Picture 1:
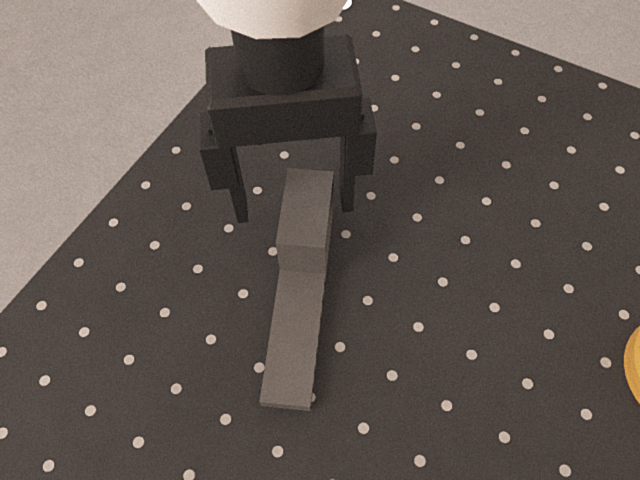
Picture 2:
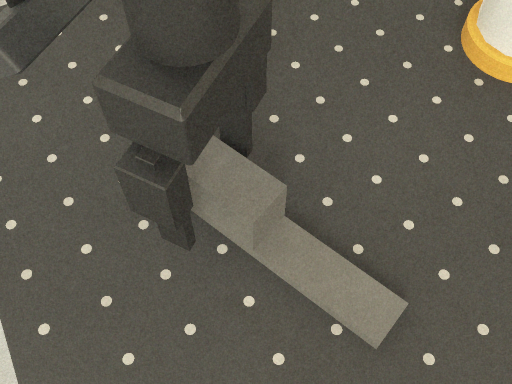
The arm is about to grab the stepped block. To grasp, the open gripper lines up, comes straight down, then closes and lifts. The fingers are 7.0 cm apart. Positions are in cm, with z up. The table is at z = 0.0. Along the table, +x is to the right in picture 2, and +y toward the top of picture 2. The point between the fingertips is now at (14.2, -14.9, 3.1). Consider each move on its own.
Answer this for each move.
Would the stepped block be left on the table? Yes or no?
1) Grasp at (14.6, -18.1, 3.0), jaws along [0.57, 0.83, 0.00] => Yes
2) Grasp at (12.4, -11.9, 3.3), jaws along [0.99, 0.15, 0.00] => Yes
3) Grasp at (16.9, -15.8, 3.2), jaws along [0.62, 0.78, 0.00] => No
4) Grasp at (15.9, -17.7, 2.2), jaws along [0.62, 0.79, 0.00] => Yes
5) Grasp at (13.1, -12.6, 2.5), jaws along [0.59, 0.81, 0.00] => No
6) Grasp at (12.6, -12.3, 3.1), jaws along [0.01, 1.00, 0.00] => Yes
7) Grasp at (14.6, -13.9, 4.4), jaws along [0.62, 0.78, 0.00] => No
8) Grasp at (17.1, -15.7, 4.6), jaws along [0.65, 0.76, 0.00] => No
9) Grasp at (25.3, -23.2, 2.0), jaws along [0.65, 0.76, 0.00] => Yes
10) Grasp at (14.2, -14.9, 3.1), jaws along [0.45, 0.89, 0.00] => No
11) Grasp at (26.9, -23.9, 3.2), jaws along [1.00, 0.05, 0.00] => Yes
